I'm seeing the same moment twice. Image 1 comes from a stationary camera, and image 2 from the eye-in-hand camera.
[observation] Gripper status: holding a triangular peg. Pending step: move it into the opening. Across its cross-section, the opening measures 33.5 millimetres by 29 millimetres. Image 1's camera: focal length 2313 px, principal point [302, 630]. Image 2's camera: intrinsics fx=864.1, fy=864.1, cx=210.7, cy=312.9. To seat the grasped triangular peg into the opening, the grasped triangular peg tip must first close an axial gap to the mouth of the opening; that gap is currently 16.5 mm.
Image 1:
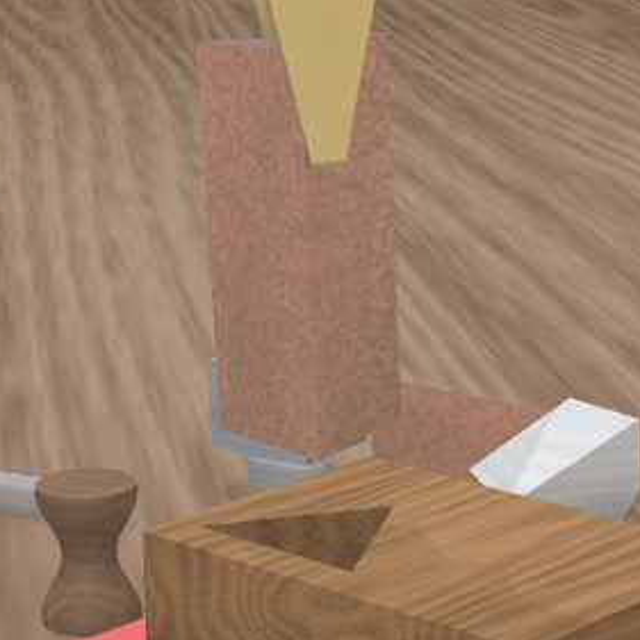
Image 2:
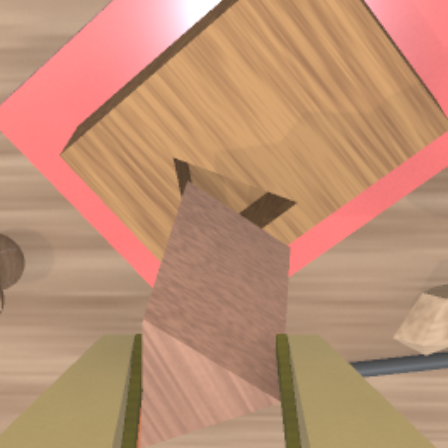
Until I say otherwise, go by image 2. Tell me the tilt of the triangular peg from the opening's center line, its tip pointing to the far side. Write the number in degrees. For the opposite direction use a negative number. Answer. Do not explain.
-2
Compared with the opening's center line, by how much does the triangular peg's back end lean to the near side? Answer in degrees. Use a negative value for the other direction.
-2
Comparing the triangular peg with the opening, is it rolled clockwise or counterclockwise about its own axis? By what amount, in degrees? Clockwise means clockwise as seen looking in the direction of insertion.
Clockwise, 14°
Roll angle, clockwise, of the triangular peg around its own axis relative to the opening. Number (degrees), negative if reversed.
14
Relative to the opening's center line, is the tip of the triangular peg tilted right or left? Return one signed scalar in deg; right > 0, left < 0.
2
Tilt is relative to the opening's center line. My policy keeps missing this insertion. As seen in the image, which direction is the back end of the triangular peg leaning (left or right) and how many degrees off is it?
Left, 2 degrees
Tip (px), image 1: [314, 435]
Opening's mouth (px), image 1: [315, 533]
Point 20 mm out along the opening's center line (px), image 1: [313, 413]
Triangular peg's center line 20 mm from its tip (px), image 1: [307, 310]
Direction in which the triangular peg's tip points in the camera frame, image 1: [0.05, 0.95, 0.32]
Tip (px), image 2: [220, 240]
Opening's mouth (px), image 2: [222, 213]
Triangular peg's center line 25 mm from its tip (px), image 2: [208, 292]
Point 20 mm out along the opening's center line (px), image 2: [218, 246]
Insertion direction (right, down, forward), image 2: [0.06, -0.50, 0.87]
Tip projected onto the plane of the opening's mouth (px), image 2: [223, 213]
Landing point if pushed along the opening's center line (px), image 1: [315, 534]
